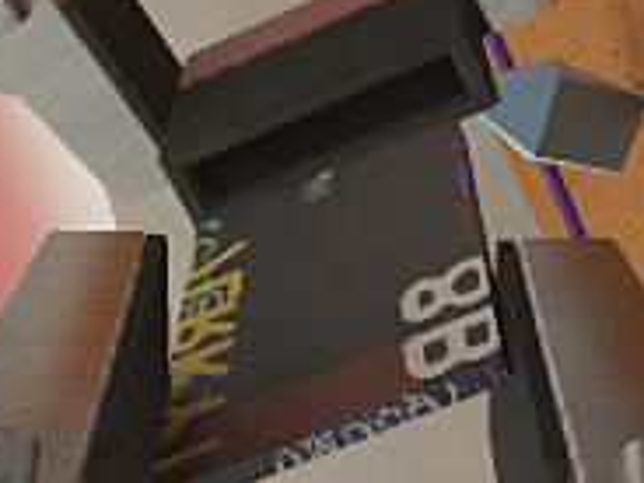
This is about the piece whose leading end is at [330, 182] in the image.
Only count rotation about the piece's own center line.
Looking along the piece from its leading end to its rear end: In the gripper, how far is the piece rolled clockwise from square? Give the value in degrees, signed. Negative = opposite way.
26.2
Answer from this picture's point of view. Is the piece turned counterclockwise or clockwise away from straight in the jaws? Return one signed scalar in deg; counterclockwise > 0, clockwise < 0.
26.2
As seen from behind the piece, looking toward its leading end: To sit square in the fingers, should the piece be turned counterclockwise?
no
